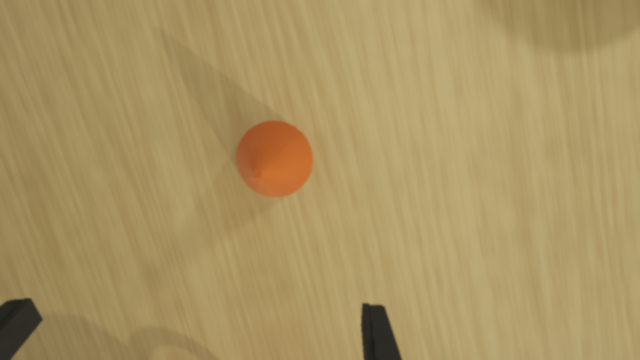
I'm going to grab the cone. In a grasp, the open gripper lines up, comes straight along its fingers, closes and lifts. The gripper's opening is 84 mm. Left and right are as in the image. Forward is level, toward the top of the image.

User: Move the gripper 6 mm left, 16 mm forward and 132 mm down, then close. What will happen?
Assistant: It's held firmly, and lifts cleanly.

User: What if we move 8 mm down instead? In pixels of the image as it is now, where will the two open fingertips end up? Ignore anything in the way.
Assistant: (59, 294) and (359, 298)
